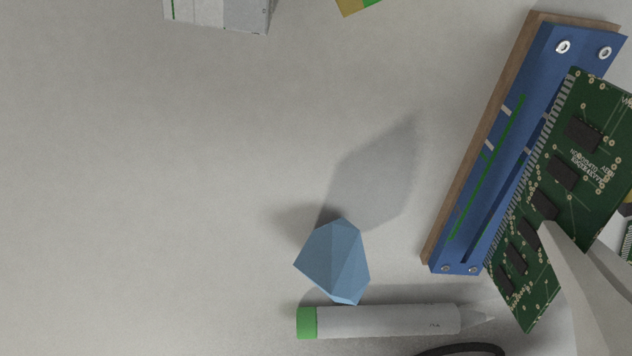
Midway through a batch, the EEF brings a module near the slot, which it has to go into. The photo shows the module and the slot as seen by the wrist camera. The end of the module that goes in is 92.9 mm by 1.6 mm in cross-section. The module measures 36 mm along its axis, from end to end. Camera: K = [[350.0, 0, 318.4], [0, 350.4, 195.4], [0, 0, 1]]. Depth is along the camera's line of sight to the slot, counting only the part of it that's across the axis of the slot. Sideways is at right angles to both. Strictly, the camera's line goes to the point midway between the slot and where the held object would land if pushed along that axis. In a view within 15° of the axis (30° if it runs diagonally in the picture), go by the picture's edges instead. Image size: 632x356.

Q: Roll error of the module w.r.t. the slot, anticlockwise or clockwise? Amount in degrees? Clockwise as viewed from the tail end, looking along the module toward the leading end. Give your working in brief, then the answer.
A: Across its leading end, its midline runs from (485, 259) to (569, 73)
Matched to the slot, that would run from (473, 260) to (586, 73)
So it's rolled about 8° anticlockwise
Final answer: anticlockwise, 8 degrees
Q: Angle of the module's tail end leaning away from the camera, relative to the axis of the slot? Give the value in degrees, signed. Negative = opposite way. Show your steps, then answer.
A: Leading end at (518, 185)
10 mm back along its center line: (533, 201)
If it were straight, that would be at (532, 201)
The difference has a component of 1.1 px further from the camera
At about 1.84 px/mm, that's 1.1 / 1.84 = 0.6 mm
Its tail end leans asin(0.6 / 10) = 3° that way, so its leading end points nearer to the camera
Final answer: 3
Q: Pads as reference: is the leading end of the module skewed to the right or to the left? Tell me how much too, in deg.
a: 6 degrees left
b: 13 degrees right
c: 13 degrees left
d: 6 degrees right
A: a
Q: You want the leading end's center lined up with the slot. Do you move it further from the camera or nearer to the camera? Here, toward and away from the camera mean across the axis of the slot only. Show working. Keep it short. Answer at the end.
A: Leading end at (518, 185), slot at (505, 188)
Gap along the axis ≈ 7.8 mm
Pushed straight in, it lands at (509, 174)
Its miss has a component of 10.0 px nearer to the camera
Scale that way ≈ 1.73 px/mm
Offset = 10.0 / 1.73 = 5.8 mm
Final answer: further
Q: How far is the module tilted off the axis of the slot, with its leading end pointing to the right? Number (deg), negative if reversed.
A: -2
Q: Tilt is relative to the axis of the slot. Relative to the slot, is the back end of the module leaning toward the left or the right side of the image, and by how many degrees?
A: Toward the right side, 2 degrees
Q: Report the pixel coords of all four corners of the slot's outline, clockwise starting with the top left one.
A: (562, 79), (571, 81), (466, 262), (460, 262)
